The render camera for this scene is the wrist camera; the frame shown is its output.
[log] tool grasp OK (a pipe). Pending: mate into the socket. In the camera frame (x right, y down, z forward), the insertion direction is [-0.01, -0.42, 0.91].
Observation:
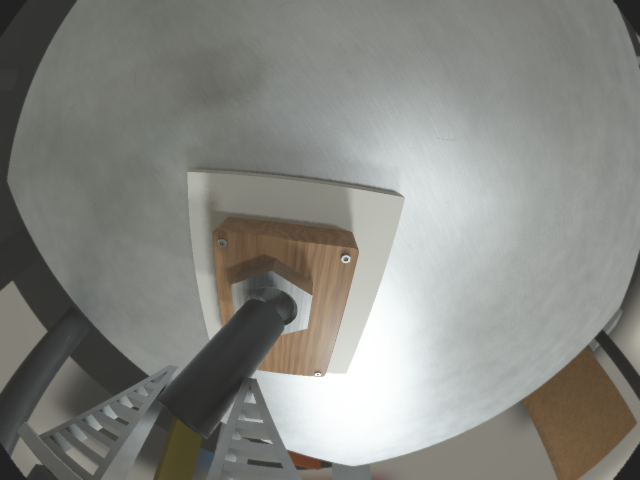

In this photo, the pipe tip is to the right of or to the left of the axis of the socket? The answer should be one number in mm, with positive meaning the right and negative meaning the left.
-2.0
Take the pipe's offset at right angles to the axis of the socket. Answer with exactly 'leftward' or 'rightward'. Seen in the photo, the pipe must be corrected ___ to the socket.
rightward
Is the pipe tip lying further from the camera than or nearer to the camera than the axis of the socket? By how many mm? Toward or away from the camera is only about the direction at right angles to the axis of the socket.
2.3 mm further
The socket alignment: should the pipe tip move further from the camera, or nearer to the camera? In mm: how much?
2.3 mm nearer
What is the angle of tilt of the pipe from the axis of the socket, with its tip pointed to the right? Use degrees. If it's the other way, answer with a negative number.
19.4
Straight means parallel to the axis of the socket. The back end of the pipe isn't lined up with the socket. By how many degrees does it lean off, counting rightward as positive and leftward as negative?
-19.4°
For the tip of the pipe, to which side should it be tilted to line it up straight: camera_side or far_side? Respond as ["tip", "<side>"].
["tip", "far_side"]
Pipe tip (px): [263, 317]
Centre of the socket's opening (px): [270, 308]
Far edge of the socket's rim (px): [266, 323]
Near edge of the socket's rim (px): [275, 291]
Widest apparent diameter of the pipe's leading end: 47 px
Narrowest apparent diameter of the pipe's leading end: 26 px
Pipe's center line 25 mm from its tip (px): [230, 359]
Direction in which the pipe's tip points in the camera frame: [0.35, -0.41, 0.84]
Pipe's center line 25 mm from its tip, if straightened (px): [251, 364]
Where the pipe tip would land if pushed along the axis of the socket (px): [265, 310]
